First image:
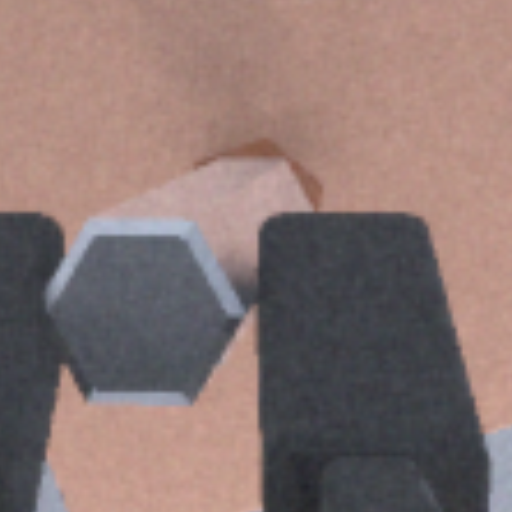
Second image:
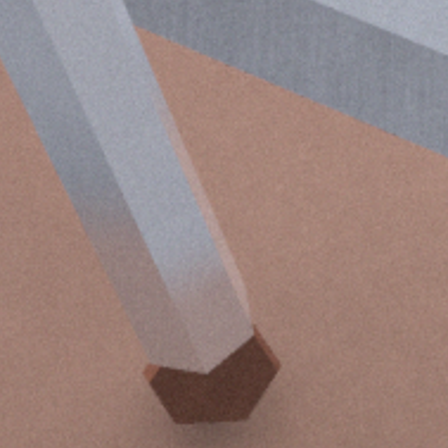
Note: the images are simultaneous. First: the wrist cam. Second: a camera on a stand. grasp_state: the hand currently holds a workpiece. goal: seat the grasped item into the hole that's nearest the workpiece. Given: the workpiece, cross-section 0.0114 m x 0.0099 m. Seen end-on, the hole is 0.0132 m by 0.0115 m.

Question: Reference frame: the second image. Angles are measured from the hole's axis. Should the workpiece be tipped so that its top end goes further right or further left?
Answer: right
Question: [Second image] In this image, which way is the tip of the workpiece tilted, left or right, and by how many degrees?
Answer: Right, 7.7 degrees
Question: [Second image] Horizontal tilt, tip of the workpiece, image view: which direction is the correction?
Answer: Left
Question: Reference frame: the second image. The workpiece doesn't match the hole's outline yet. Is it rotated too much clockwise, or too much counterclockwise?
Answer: It's rotated too much clockwise.
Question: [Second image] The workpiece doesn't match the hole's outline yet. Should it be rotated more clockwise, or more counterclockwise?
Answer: It should be rotated more counterclockwise.
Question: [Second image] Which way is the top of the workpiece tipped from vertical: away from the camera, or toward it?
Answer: away
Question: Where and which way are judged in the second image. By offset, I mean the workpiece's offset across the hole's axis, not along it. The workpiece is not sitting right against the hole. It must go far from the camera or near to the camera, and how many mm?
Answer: Near to the camera, by 0.8 mm.
